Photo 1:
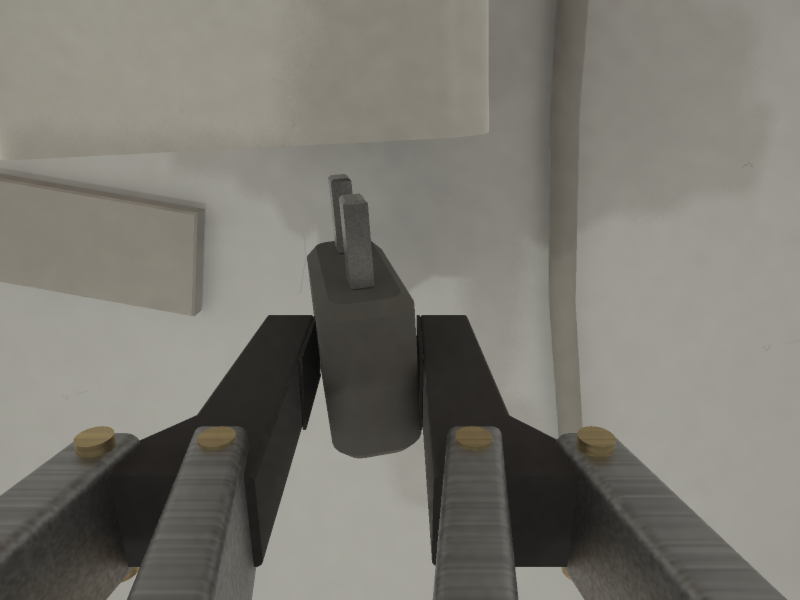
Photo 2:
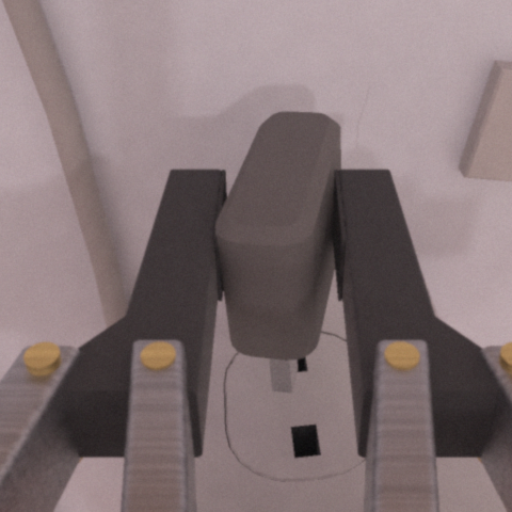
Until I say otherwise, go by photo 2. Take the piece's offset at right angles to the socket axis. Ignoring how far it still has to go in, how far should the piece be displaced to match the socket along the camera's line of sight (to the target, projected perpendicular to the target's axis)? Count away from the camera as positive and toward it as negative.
-5.8 mm

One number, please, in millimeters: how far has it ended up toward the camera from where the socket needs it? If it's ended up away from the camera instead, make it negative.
-5.8 mm

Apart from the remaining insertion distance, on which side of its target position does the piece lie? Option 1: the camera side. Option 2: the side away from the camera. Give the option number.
2

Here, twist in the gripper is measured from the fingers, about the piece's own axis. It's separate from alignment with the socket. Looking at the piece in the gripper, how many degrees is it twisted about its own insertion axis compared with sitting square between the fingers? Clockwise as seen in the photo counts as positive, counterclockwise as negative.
11°

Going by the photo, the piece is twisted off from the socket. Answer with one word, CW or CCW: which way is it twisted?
CW
